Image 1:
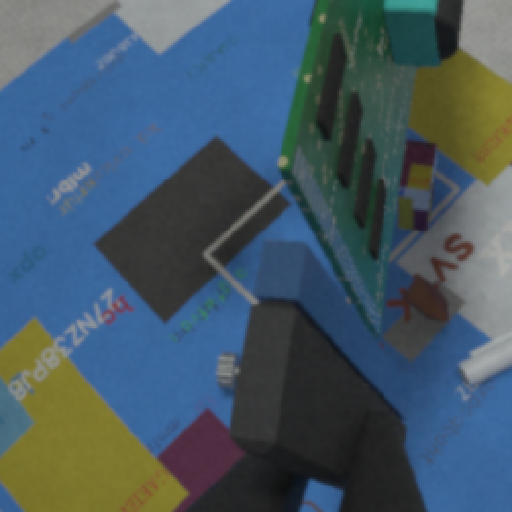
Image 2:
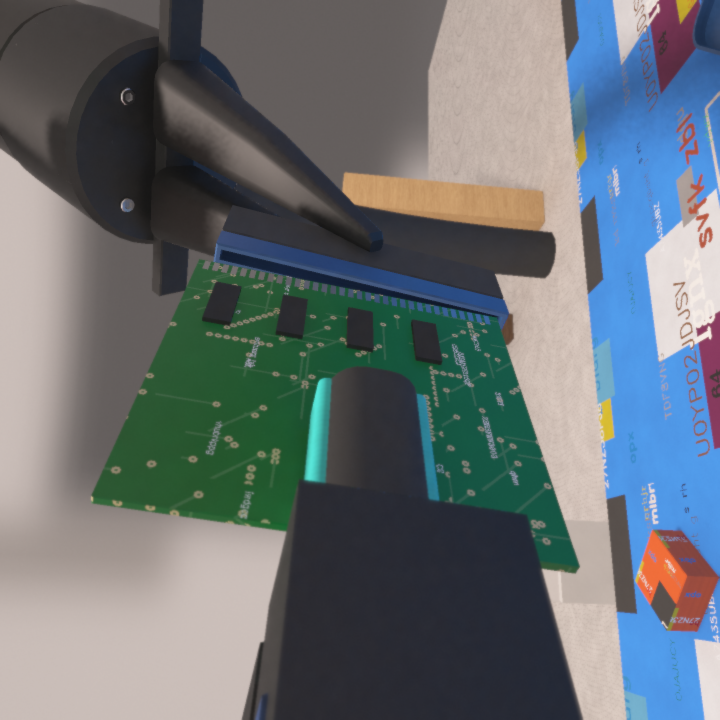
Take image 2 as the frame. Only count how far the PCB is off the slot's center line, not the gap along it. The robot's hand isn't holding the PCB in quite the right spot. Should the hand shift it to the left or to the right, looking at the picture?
It should shift it to the right.
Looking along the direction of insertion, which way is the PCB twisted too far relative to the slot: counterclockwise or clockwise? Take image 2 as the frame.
counterclockwise
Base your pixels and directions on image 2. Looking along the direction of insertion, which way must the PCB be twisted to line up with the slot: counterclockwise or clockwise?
clockwise
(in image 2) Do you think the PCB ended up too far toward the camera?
Yes
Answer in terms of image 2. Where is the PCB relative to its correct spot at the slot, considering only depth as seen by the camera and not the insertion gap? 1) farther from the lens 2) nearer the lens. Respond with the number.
2
